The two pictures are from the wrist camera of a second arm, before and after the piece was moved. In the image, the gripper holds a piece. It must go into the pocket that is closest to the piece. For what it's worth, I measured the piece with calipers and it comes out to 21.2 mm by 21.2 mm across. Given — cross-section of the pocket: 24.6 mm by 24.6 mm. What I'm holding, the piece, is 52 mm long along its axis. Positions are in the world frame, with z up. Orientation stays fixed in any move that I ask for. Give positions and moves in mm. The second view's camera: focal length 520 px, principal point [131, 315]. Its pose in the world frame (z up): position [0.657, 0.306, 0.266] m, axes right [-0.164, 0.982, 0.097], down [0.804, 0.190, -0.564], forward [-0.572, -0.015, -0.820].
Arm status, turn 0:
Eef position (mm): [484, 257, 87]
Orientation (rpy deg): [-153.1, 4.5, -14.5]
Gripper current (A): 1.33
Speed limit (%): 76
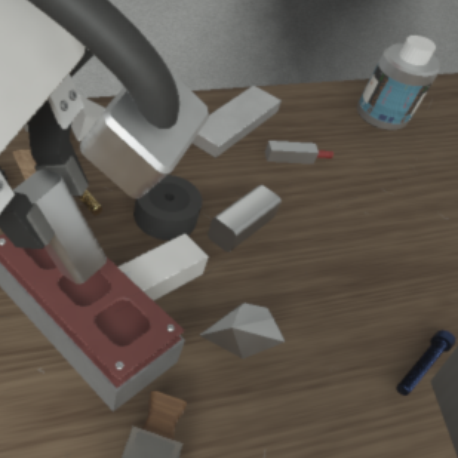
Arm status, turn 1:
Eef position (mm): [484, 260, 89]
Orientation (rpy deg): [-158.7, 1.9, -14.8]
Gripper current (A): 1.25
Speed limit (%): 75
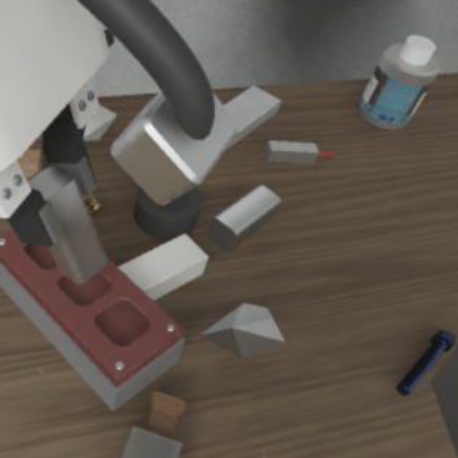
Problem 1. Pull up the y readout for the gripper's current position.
260 mm
